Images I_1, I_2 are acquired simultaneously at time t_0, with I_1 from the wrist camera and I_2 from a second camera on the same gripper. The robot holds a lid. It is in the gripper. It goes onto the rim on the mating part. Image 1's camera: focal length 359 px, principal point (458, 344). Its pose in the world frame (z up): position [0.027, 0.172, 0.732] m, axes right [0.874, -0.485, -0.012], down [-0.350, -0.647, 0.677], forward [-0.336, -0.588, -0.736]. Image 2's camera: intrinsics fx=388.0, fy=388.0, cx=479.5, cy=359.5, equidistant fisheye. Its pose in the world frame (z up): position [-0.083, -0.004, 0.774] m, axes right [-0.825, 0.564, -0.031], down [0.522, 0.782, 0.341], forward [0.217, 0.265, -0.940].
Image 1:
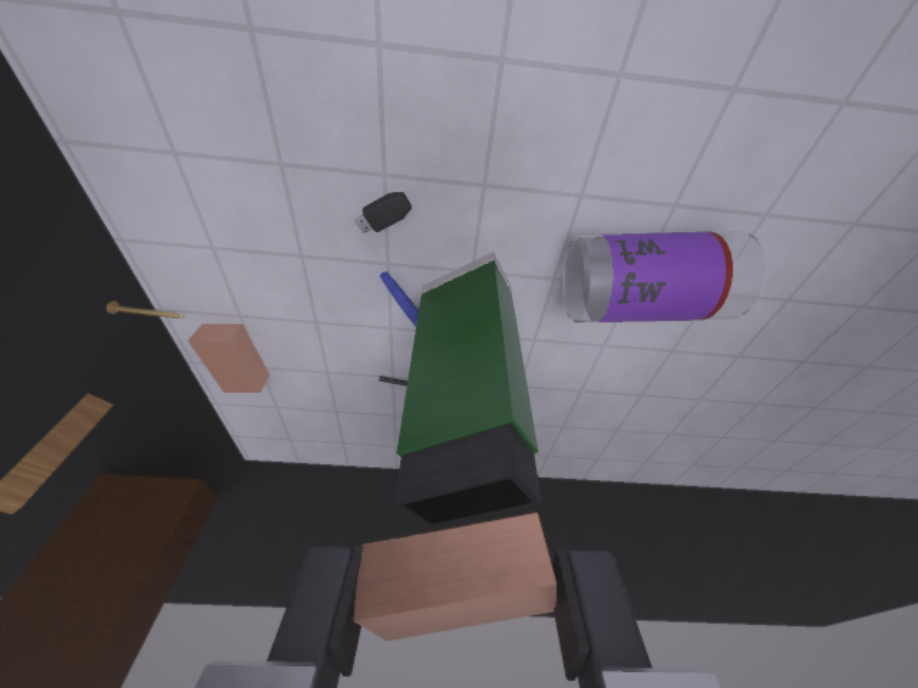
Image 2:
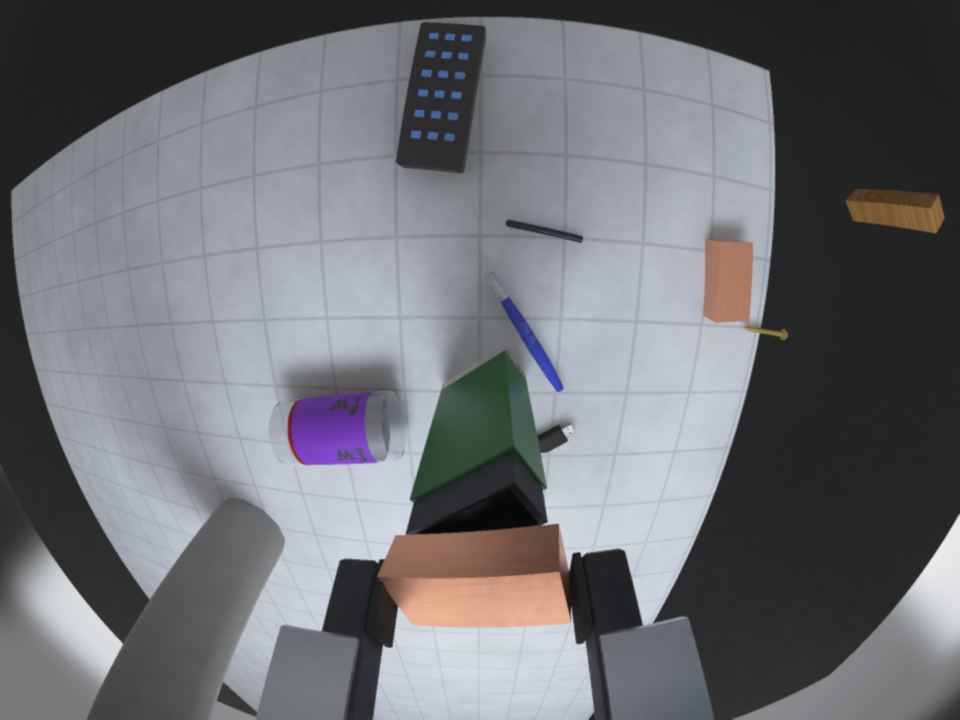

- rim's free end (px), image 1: (467, 503)
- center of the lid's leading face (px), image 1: (456, 545)
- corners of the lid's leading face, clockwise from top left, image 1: (360, 544), (537, 511), (539, 546), (389, 574)
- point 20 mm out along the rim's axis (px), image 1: (467, 575)
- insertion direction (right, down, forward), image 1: [0.01, -0.68, 0.74]
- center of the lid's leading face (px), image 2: (484, 559)
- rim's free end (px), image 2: (474, 530)
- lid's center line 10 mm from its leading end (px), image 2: (479, 585)
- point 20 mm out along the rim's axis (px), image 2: (472, 577)
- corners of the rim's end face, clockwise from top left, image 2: (405, 534), (515, 482), (548, 522), (442, 567)
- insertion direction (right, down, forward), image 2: [0.03, -0.34, 0.94]
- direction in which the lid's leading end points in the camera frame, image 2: [0.15, -0.37, 0.92]
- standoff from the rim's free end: 13 mm
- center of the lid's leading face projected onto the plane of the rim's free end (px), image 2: (485, 531)
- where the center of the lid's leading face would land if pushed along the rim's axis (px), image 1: (457, 502)
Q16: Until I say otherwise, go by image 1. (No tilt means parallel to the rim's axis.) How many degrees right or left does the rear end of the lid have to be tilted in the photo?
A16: 7° left.
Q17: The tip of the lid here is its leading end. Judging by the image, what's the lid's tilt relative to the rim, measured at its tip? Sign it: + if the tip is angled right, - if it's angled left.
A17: -7°
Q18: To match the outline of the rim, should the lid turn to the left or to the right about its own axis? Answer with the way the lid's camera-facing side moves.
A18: left
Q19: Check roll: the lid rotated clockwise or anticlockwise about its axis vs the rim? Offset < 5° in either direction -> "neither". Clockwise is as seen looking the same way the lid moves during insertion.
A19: clockwise
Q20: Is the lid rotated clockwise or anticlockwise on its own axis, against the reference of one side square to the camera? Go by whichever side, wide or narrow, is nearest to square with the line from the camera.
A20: anticlockwise
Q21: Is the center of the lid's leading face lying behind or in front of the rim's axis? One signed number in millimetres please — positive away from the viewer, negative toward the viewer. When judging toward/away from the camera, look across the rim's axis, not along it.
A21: -1
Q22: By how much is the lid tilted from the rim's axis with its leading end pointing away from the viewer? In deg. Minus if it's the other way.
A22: 1
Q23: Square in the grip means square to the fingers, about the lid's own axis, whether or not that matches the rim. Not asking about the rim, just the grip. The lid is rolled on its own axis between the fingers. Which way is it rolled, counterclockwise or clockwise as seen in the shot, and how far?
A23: Counterclockwise, 10°
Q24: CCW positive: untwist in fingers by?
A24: -10°
